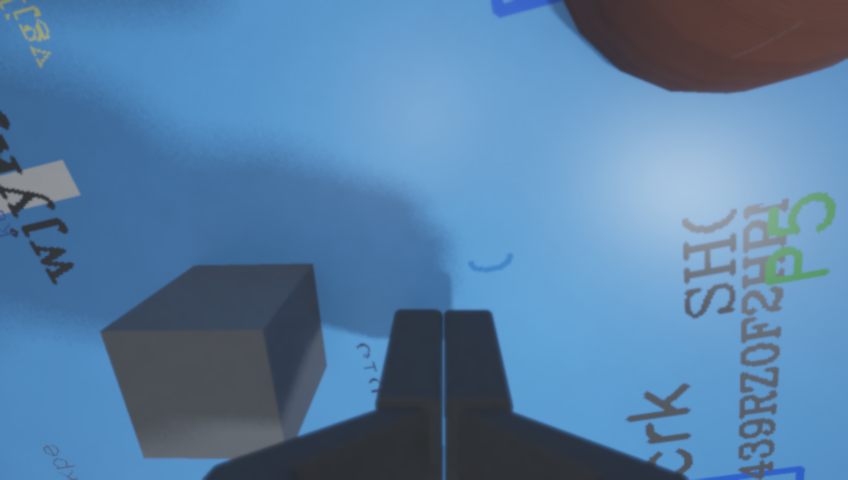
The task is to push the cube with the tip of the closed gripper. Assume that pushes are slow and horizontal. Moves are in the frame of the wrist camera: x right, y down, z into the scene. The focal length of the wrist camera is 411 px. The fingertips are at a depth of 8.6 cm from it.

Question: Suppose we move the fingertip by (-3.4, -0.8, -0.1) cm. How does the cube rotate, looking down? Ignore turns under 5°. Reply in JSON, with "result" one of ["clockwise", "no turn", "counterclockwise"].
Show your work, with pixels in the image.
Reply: The push goes from (443, 344) to (279, 307).
In the image, it goes mostly left.
The center of mass is at (236, 352). Projected to the push's height, it's at (240, 346).
The push's line passes above the center of mass.
Pushing left, above the center of mass, turns it counterclockwise.
Answer: {"result": "counterclockwise"}

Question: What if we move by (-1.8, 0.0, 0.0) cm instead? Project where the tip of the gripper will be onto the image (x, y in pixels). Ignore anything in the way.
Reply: (356, 344)

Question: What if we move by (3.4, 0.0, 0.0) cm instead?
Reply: (605, 344)

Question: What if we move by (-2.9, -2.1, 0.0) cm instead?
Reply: (303, 243)

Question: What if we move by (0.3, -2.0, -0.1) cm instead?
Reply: (458, 247)
